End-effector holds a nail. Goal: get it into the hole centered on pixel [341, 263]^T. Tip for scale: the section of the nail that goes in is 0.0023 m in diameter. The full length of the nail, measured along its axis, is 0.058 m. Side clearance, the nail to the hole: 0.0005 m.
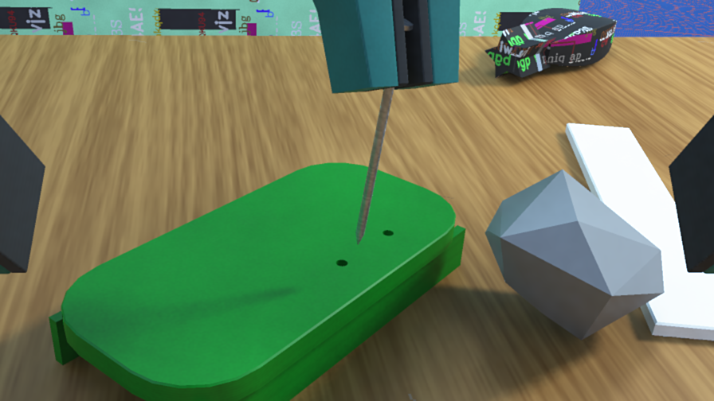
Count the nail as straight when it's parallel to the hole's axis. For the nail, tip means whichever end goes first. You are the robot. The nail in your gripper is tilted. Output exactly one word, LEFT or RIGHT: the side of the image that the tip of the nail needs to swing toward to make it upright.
RIGHT
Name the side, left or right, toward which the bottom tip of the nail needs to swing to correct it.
right
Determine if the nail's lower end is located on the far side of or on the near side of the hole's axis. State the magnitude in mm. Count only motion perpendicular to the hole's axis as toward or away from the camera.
Near side, 7 mm
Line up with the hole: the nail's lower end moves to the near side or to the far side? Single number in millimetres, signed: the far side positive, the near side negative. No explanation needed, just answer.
+7
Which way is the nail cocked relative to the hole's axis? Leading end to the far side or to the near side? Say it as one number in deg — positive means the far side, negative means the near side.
+2
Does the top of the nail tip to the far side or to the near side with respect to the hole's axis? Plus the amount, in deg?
Near side, 2°
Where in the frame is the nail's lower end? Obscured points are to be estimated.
[357, 244]
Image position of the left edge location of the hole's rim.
[335, 262]
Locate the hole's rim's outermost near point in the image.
[341, 266]
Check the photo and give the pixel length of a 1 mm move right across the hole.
3.8
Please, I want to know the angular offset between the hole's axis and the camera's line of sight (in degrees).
57°
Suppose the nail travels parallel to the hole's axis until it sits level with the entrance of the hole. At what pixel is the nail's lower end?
[355, 279]
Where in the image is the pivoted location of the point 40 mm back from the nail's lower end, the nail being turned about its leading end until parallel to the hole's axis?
[368, 93]
